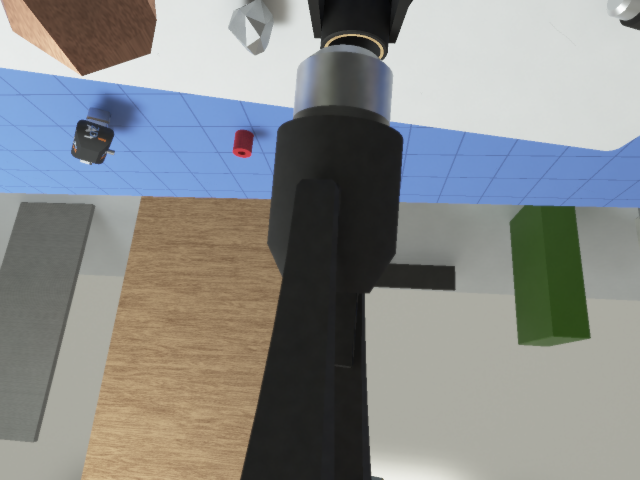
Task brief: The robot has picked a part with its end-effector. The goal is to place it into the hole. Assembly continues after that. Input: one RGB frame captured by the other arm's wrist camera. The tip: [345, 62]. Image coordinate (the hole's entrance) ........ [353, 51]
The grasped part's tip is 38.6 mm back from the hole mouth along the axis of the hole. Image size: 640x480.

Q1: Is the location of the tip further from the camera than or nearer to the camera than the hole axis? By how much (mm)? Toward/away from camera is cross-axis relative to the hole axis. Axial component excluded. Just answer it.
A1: 62.2 mm nearer
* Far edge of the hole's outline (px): [352, 65]
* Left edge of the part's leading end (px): [312, 60]
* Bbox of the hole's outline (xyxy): [327, 35, 380, 65]
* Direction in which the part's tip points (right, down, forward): [0.08, -0.99, 0.08]
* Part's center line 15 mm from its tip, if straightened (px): [338, 143]
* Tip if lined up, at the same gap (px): [344, 163]
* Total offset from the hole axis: 62.3 mm
